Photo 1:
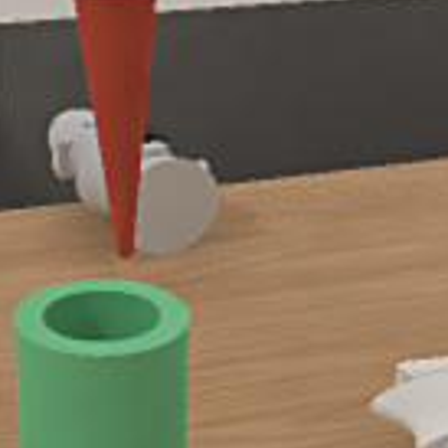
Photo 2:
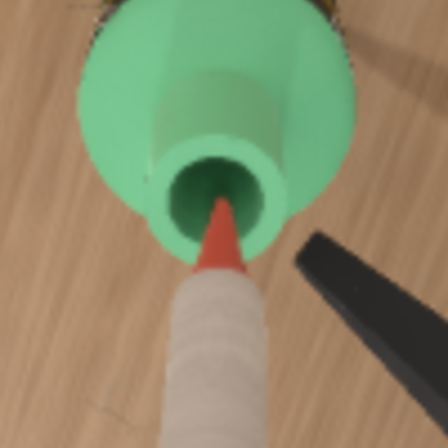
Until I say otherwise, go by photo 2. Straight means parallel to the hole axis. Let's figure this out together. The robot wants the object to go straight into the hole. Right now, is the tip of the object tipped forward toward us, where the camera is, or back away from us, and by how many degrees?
Forward toward us, 2 degrees.
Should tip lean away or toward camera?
away
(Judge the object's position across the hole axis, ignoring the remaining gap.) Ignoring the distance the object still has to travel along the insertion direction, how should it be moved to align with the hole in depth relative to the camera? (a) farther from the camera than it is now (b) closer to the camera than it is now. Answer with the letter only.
a
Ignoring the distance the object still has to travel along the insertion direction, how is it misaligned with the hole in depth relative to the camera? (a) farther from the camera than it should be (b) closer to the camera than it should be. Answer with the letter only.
b
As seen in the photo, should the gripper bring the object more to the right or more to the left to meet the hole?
It should bring it more to the left.
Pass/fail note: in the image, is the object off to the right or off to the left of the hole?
Off to the right
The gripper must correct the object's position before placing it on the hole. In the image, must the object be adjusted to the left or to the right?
To the left
